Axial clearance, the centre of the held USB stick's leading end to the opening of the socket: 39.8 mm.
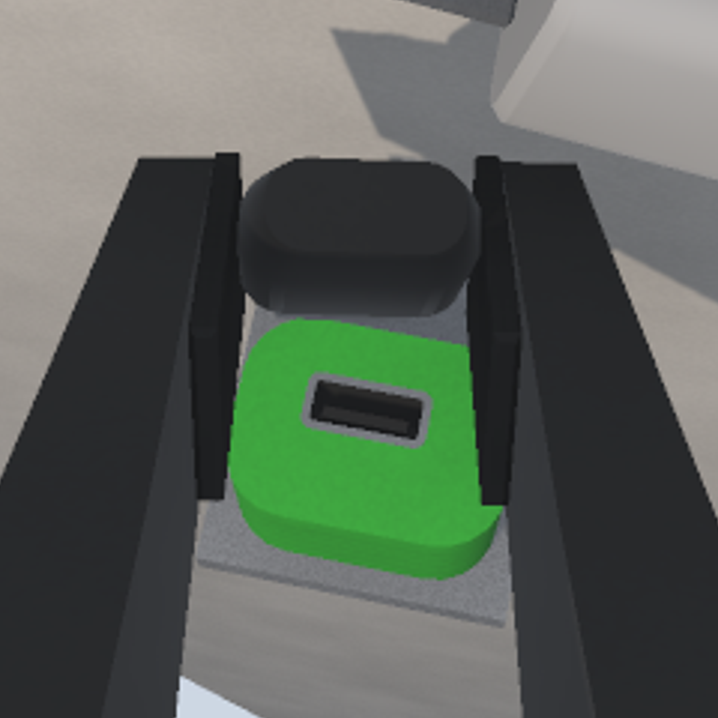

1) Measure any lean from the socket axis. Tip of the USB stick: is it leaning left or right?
Left.
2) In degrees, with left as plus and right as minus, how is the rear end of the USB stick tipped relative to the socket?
-3.9°
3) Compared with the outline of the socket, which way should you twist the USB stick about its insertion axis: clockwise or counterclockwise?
Twist it clockwise.
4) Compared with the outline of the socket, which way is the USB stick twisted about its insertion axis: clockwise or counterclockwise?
It's twisted counterclockwise.
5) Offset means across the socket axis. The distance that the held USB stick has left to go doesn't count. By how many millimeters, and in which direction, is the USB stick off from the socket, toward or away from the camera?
1.3 mm toward the camera
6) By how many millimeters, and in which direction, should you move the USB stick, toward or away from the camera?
1.3 mm away from the camera
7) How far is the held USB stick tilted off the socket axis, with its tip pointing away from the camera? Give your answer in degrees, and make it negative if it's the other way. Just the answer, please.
7.8
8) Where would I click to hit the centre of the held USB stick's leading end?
(343, 296)
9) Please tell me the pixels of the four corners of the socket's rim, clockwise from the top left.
(317, 379), (424, 400), (416, 440), (308, 419)
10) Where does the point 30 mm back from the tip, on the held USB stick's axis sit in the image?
(366, 206)
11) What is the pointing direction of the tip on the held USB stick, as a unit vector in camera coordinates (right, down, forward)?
[-0.06, 0.28, 0.96]
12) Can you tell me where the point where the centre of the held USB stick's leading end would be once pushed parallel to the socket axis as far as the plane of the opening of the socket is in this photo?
(348, 421)
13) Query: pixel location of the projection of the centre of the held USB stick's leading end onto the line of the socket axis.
(366, 282)
